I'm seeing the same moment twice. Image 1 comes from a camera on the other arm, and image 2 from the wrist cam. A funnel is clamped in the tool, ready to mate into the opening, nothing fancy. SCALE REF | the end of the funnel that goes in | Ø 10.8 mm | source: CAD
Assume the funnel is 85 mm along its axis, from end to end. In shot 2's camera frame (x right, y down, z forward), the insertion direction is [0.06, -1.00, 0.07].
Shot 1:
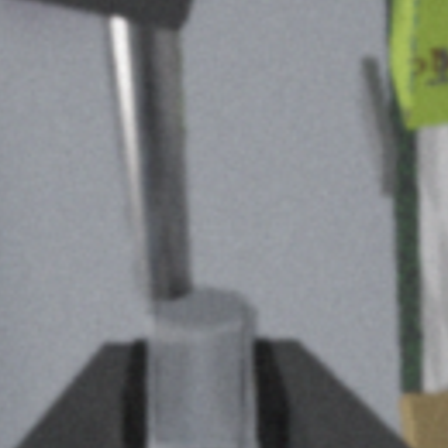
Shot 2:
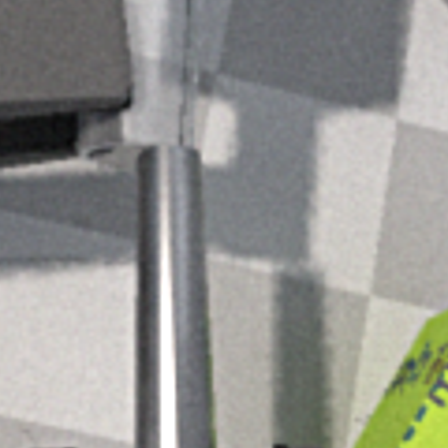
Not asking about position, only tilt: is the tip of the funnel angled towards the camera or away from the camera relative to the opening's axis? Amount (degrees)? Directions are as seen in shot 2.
away, 4°
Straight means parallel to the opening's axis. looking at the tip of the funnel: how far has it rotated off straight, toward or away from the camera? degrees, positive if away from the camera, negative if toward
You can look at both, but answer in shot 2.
+4°
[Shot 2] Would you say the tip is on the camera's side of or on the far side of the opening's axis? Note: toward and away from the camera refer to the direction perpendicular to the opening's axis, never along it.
camera's side
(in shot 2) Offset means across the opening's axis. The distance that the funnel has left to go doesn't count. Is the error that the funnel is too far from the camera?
No
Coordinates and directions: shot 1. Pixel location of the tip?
(163, 291)
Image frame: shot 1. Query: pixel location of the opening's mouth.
(200, 306)
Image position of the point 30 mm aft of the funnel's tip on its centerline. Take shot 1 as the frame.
(146, 86)
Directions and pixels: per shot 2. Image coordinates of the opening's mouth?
(134, 158)
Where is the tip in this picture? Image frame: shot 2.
(169, 155)
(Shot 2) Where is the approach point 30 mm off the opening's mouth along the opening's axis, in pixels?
(122, 376)
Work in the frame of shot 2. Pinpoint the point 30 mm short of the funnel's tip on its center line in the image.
(173, 381)
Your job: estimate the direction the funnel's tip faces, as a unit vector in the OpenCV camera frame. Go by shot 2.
[-0.02, -0.99, 0.13]
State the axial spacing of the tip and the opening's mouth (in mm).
0.6 mm
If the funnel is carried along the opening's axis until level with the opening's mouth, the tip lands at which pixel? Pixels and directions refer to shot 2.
(169, 151)
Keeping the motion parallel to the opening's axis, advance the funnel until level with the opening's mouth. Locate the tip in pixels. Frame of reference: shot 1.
(163, 294)
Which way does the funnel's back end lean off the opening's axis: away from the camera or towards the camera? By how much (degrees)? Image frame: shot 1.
away, 4°
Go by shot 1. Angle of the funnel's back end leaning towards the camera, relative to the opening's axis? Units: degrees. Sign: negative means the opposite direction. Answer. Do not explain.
-4
